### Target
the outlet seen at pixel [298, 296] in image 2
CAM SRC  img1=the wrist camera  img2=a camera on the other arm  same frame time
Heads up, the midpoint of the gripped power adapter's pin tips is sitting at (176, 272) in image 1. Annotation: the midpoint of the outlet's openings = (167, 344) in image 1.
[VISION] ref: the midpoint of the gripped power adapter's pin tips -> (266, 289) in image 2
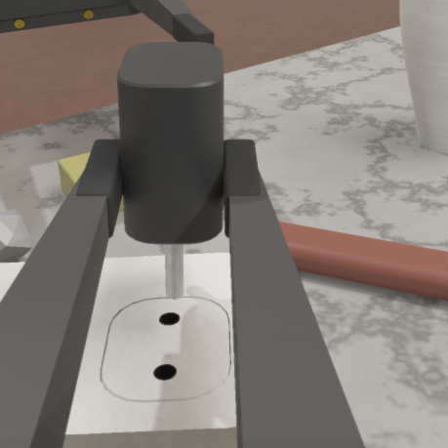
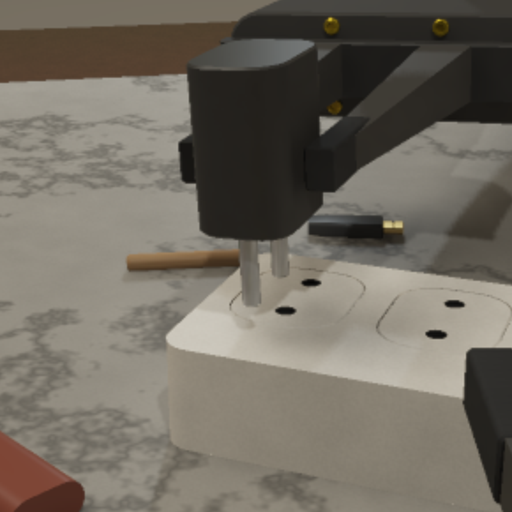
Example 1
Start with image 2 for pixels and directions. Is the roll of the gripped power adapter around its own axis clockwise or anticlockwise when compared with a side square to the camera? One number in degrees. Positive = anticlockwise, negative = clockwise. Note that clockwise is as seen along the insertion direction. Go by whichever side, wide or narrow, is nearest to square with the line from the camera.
-22
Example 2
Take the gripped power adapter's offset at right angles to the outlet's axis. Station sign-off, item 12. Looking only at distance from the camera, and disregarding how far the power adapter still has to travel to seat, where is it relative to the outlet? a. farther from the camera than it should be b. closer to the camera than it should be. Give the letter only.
b
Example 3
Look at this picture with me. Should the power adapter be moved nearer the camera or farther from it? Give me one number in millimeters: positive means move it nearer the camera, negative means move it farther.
-15.2 mm
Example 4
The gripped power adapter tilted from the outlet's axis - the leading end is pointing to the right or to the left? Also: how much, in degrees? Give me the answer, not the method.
Right, 3°
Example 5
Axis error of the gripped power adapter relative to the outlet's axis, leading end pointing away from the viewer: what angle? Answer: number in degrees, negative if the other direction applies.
-1
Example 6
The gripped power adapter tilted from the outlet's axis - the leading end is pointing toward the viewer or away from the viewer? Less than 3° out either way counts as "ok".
ok
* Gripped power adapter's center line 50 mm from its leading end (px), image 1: (172, 87)
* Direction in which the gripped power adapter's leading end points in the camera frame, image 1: [0.00, 0.93, 0.37]
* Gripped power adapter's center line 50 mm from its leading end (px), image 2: (254, 80)
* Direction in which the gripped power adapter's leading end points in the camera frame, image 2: [0.05, 0.92, 0.39]
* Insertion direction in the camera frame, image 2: [0.00, 0.91, 0.41]
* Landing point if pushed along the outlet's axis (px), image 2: (266, 321)
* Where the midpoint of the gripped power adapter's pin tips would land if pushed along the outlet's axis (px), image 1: (179, 300)
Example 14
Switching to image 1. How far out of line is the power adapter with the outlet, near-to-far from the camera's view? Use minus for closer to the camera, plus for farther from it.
+16.7 mm
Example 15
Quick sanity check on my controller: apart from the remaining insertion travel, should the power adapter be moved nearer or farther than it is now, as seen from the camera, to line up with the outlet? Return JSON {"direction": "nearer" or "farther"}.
{"direction": "nearer"}
